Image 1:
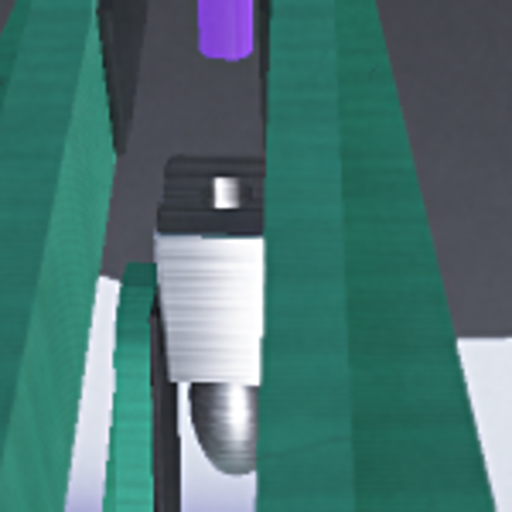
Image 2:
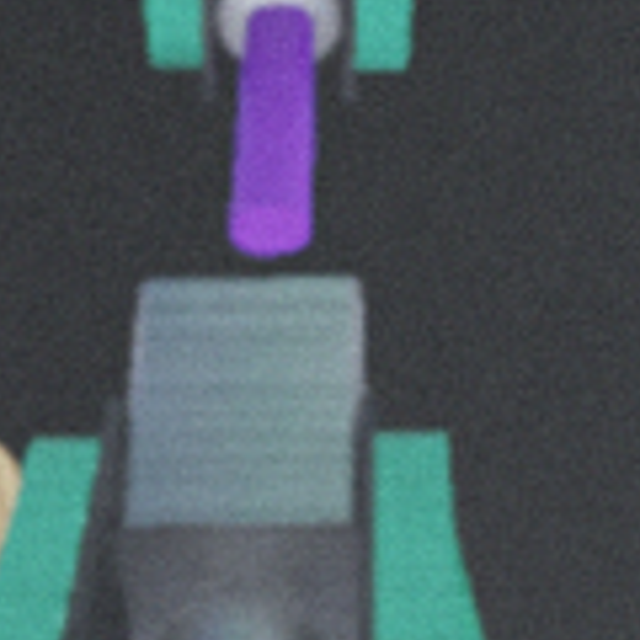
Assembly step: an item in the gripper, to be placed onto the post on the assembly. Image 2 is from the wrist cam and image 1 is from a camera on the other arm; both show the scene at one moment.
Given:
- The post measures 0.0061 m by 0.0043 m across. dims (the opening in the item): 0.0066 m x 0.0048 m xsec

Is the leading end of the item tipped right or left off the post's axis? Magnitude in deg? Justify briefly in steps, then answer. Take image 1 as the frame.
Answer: Leading end at (225, 193)
30 mm back along its center line: (233, 371)
If it were straight, that would be at (233, 371)
The difference has a component of 0.0 px left
At about 7.89 px/mm, that's 0.0 / 7.89 = 0.0 mm
Its back end leans asin(0.0 / 30) = 0° that way
Answer: 0°
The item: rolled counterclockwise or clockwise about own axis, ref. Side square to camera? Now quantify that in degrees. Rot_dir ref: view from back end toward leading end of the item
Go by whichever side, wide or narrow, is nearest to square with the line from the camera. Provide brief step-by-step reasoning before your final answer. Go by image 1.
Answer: Across its leading end, its midline runs from (160, 192) to (291, 194)
Square to the camera, that would run from (160, 198) to (291, 189)
So it's rolled about 7° counterclockwise
Answer: 7° counterclockwise
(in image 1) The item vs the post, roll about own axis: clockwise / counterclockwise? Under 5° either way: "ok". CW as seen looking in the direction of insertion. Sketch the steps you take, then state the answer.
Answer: Across its leading end, its midline runs from (160, 192) to (291, 194)
Matched to the post, that would run from (161, 189) to (290, 197)
So it's rolled about 3° clockwise
Answer: ok
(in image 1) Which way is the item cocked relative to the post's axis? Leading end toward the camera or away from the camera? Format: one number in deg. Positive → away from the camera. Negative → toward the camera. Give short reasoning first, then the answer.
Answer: Leading end at (225, 193)
30 mm back along its center line: (233, 371)
If it were straight, that would be at (233, 371)
The difference has a component of 0.0 px away from the camera
At about 6.5 px/mm, that's 0.0 / 6.5 = 0.0 mm
Its back end leans asin(0.0 / 30) = 0° that way
Answer: 0
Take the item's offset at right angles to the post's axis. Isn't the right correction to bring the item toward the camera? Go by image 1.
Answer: No
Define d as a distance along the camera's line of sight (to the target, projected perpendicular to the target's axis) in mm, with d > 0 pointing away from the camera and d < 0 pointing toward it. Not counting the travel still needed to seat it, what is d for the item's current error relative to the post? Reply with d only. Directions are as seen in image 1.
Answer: -3.6
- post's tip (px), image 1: (226, 46)
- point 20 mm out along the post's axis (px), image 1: (231, 180)
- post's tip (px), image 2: (270, 230)
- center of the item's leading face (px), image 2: (255, 350)
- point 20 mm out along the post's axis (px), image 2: (262, 402)
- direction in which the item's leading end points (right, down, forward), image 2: [-0.02, -0.75, 0.66]
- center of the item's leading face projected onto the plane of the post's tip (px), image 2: (263, 192)
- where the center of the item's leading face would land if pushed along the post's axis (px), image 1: (220, 67)
